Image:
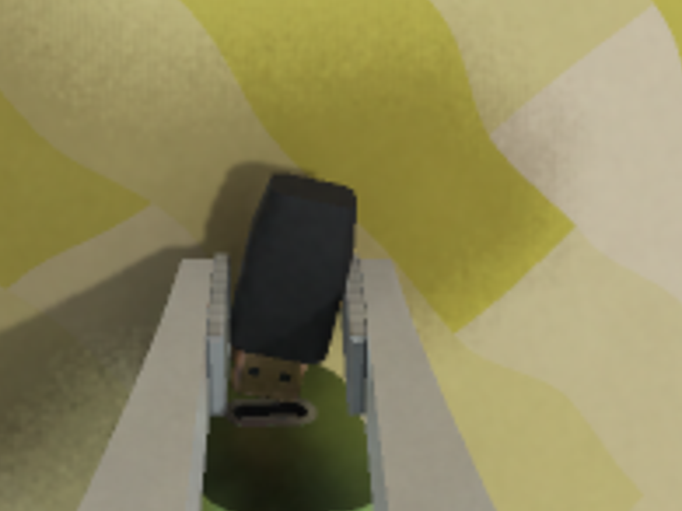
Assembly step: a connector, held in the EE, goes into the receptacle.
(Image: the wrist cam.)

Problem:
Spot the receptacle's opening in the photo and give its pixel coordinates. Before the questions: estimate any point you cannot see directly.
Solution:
(270, 411)

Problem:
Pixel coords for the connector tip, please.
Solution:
(263, 393)

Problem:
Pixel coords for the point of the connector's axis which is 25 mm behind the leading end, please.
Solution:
(310, 202)

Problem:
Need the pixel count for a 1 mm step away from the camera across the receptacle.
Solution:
5.1

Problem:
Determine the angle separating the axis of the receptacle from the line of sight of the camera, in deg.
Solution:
54°

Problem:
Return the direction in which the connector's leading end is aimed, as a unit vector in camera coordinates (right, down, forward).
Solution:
[-0.22, 0.93, 0.31]

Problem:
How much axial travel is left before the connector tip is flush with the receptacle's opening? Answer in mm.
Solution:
1.6 mm

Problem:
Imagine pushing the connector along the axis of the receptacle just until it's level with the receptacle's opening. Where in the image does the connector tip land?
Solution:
(262, 404)

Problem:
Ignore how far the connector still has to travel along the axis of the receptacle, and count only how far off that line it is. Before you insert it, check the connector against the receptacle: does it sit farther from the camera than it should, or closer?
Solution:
Farther

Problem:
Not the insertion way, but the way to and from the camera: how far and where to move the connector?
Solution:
1.3 mm closer to the camera

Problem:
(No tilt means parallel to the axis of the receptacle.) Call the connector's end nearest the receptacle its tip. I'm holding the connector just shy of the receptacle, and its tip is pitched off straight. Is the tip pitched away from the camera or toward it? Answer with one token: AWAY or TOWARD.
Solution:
TOWARD

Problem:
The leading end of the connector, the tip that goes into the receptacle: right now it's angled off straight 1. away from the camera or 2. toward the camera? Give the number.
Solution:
2

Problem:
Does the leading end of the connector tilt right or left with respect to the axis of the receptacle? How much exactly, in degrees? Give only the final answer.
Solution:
left, 6°

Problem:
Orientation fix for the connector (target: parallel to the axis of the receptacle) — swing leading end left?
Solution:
no

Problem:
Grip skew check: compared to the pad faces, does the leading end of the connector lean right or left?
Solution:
left

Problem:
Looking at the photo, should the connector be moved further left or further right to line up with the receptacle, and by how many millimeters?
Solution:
Further right, 1.1 mm

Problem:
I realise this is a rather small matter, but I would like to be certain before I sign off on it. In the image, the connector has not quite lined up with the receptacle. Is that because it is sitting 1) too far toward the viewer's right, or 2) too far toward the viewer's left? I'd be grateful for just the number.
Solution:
2
